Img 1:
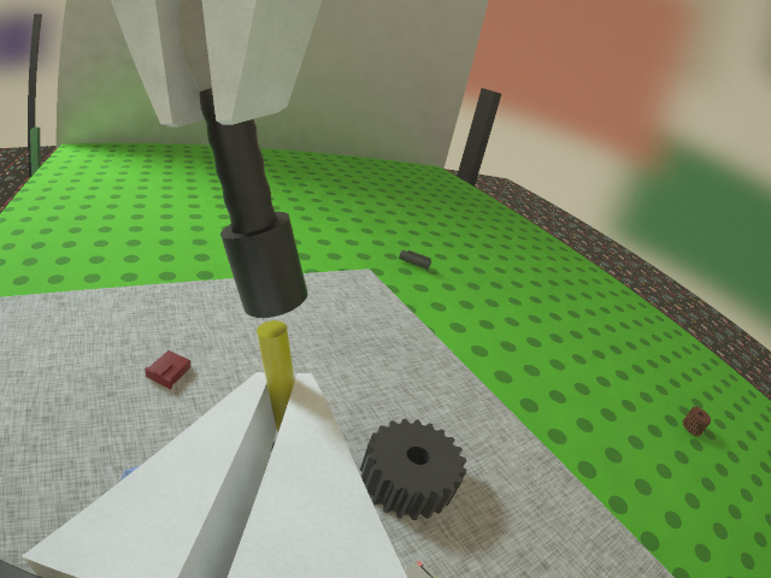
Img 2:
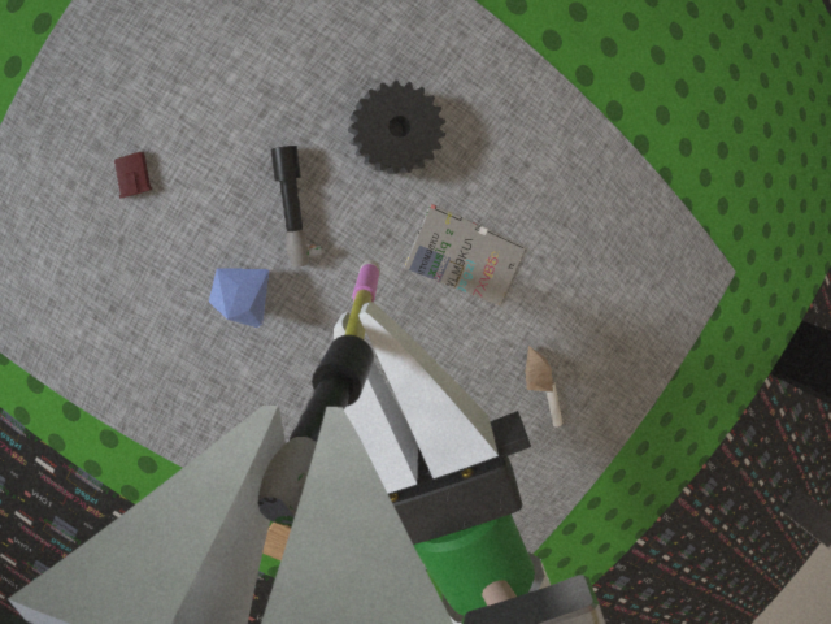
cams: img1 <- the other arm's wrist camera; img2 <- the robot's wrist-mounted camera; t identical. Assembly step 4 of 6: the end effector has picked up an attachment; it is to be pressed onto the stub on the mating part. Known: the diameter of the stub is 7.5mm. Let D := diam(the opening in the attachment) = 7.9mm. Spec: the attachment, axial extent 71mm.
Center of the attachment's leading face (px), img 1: (275, 300)
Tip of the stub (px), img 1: (271, 329)
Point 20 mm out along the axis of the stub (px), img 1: (260, 252)
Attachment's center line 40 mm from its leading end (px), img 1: (231, 130)
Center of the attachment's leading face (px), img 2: (351, 355)
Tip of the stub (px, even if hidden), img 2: (351, 351)
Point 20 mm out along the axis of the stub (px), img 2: (344, 379)
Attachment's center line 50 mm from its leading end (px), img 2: (304, 451)
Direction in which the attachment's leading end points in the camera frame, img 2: [0.13, -0.40, 0.91]
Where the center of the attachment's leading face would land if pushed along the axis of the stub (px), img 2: (353, 346)
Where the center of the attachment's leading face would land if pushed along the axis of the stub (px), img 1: (279, 325)
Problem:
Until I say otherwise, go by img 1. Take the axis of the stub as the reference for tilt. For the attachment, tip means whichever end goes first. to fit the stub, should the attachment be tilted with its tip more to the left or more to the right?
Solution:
left
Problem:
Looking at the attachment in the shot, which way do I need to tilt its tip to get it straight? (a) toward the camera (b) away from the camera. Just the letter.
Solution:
b
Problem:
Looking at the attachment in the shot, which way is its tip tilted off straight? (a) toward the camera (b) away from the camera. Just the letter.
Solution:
a
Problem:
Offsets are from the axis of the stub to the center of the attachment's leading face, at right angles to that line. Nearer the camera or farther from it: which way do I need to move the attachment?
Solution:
Nearer the camera.
